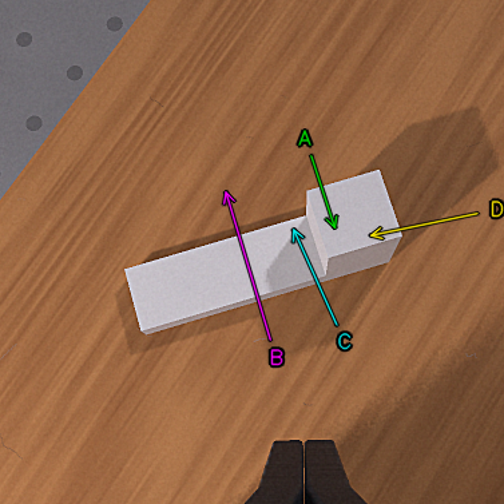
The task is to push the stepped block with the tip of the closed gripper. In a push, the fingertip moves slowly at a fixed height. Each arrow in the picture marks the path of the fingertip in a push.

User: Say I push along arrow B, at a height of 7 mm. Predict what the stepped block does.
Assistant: It slides, and turns clockwise by about 55° (seen from above).
